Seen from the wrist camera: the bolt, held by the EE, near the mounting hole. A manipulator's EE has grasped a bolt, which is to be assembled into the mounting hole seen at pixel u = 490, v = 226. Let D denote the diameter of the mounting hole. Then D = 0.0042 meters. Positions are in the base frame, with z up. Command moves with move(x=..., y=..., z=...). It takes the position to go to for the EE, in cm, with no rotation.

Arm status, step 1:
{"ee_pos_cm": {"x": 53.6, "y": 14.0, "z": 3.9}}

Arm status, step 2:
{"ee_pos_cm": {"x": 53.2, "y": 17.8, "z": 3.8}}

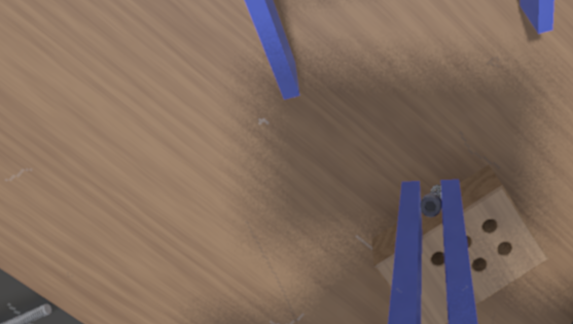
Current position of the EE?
{"x": 53.2, "y": 17.8, "z": 3.8}

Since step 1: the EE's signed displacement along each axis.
{"x": -0.4, "y": 3.8, "z": -0.1}

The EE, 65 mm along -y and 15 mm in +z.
move(x=53.2, y=11.3, z=5.3)
